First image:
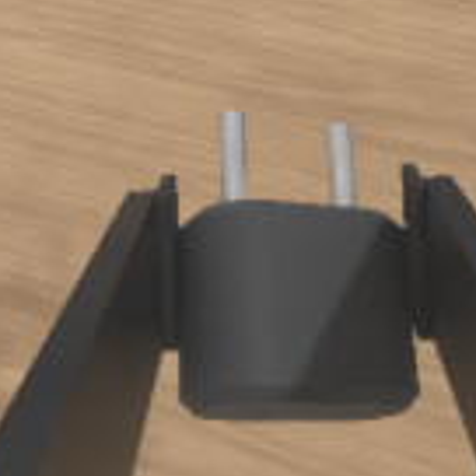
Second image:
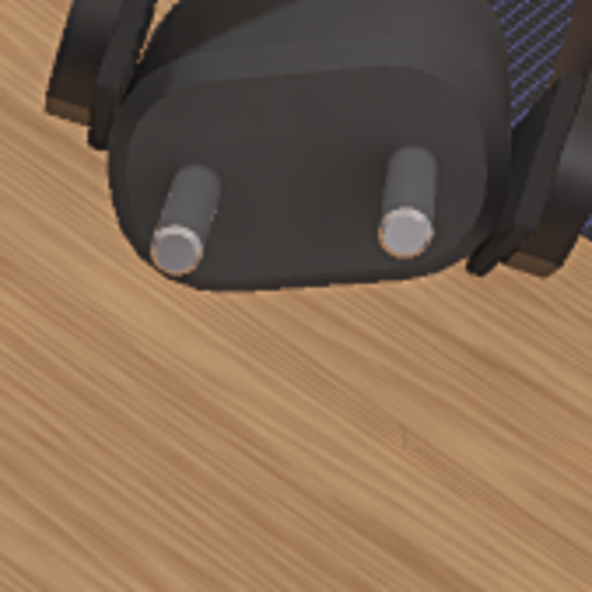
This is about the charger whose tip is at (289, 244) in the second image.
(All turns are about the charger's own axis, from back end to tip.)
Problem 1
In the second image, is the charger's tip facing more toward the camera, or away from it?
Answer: Toward
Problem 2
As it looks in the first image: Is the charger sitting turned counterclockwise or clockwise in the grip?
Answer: Clockwise
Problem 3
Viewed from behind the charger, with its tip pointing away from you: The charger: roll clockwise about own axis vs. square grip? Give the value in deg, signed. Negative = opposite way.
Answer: 24
